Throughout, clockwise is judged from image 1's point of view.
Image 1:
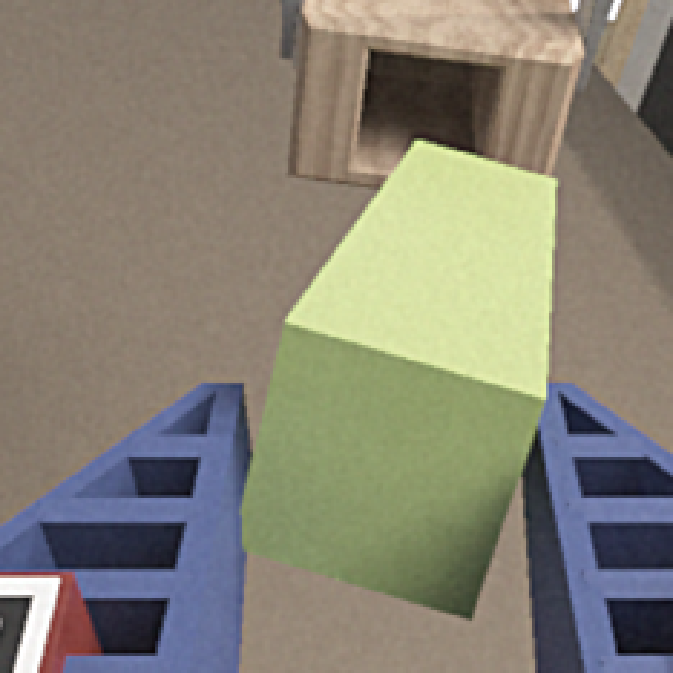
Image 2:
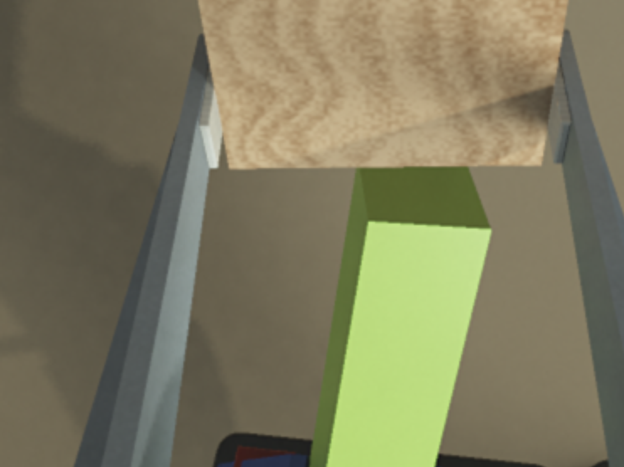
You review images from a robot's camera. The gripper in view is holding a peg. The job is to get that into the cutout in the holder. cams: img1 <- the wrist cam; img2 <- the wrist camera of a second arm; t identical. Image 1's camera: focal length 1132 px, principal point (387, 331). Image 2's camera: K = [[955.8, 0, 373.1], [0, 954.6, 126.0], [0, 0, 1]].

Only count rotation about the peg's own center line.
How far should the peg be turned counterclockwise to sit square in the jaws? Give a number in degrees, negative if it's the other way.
+14
